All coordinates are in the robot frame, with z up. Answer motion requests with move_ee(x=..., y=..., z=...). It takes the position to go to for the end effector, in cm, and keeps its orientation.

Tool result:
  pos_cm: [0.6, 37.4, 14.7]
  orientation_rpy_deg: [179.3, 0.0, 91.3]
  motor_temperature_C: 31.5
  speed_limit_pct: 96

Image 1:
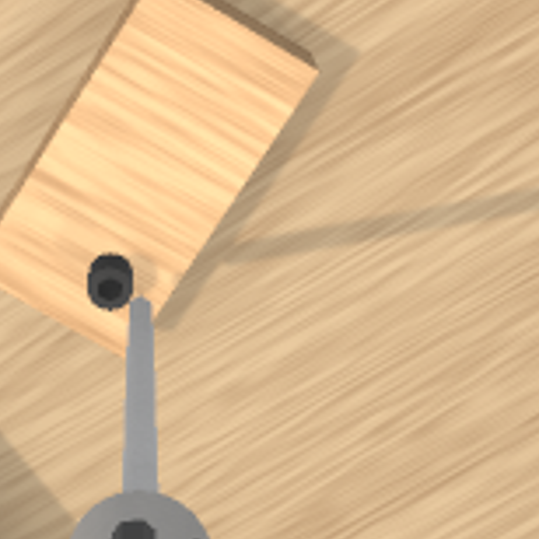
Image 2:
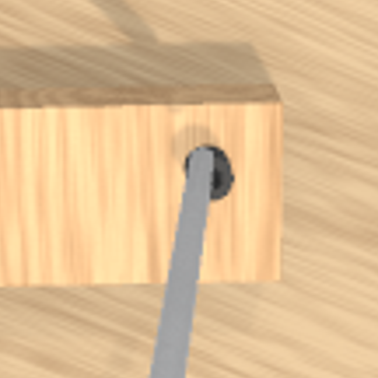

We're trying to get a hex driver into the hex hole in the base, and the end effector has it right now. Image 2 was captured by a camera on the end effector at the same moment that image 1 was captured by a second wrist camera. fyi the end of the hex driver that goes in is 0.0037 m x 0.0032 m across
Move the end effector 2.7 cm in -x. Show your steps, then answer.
Now at [0.6, 37.4, 14.7]
Move by [-2.7, 0.0, 0.0]
x: 0.6 - 2.7 = -2.1
y: 37.4 + 0.0 = 37.4
z: 14.7 + 0.0 = 14.7
Answer: move_ee(x=-2.1, y=37.4, z=14.7)
